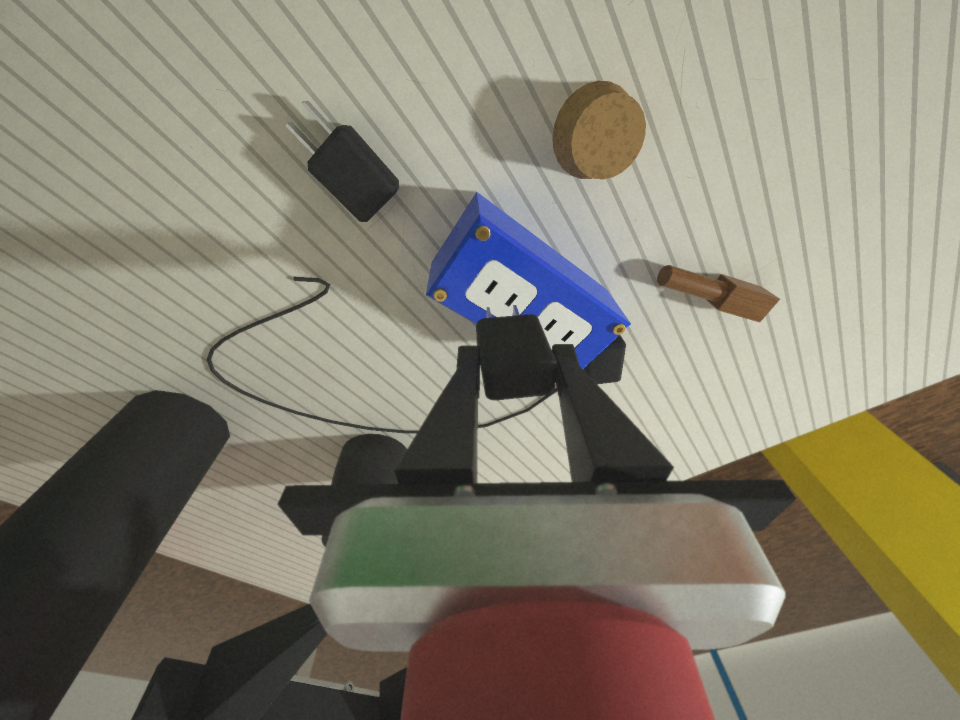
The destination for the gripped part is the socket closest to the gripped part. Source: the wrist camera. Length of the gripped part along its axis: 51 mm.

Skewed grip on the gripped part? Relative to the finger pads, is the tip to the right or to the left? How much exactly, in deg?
Left, 7°
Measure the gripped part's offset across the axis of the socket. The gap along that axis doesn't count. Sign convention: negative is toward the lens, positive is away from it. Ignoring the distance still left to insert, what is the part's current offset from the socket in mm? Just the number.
1
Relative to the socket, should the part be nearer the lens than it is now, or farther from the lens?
Nearer
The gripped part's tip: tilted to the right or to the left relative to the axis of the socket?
Left
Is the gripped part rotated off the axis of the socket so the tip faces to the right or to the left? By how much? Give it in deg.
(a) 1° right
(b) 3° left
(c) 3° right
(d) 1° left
b
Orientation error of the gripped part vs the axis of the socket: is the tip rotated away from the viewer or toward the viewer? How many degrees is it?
Toward, 4°
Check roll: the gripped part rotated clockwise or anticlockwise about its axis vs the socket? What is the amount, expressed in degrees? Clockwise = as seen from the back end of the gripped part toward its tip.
Anticlockwise, 37°
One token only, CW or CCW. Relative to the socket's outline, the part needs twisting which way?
CW
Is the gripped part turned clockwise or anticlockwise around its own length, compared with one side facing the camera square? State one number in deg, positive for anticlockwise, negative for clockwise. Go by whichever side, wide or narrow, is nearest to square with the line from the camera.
-14
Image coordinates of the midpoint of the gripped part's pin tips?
x=501, y=311
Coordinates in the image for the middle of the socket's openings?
x=501, y=293
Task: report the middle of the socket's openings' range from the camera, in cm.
18.8 cm
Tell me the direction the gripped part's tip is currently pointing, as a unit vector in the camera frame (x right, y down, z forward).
[-0.12, -0.65, 0.75]
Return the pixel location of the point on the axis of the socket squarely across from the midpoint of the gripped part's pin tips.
x=504, y=309
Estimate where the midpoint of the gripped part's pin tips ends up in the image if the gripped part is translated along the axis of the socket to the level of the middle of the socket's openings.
x=498, y=295
